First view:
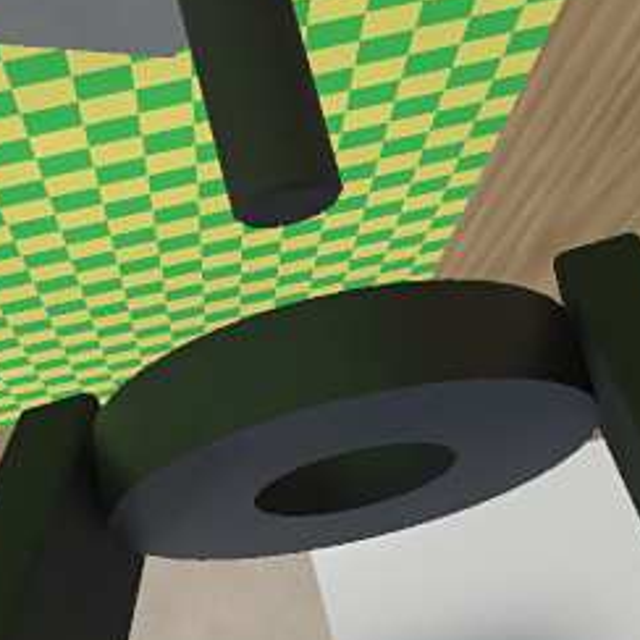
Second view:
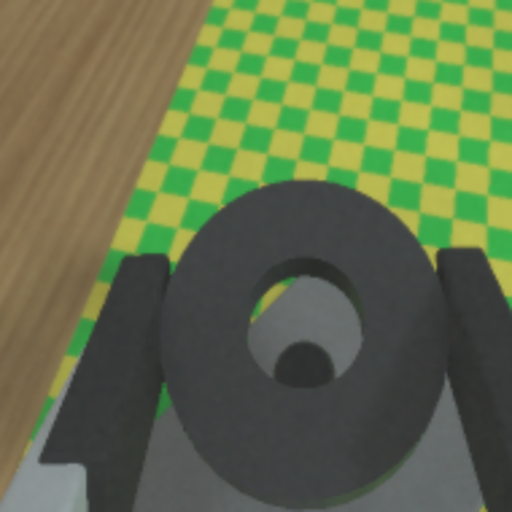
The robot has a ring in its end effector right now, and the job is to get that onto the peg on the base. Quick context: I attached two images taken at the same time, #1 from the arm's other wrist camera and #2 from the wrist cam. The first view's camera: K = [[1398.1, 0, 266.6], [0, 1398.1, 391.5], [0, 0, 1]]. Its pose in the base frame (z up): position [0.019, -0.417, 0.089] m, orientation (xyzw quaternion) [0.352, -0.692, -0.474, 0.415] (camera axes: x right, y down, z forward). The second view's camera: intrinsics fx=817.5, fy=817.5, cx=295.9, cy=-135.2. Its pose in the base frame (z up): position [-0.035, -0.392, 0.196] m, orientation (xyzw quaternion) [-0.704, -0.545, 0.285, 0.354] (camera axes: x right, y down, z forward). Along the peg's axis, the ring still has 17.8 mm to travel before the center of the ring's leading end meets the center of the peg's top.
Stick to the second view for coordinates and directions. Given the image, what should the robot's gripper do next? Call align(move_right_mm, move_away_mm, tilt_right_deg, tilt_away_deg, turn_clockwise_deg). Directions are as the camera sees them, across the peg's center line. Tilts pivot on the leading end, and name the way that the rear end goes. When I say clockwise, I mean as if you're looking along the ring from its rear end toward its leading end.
align(-0.2, 2.5, 0, 9, 0)
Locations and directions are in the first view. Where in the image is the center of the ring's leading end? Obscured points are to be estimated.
[333, 391]
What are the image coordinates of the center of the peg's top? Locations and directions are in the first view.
[290, 209]
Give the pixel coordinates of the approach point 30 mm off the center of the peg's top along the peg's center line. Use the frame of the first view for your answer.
[375, 530]
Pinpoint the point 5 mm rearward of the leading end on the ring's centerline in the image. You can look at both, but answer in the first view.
[346, 445]
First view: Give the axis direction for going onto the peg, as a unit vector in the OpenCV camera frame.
[-0.24, -0.95, 0.21]
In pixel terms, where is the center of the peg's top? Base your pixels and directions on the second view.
[304, 371]
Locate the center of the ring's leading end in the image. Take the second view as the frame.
[304, 337]
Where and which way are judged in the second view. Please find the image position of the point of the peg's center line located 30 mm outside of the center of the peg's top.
[302, 279]
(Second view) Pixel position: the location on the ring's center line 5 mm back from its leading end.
[304, 326]
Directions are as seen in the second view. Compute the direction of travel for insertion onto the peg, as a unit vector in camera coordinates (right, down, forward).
[0.02, 0.81, 0.59]
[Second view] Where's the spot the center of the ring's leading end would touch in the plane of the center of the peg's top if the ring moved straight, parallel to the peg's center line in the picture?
[305, 387]
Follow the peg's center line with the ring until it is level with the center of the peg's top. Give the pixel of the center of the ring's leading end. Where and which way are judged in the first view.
[283, 201]
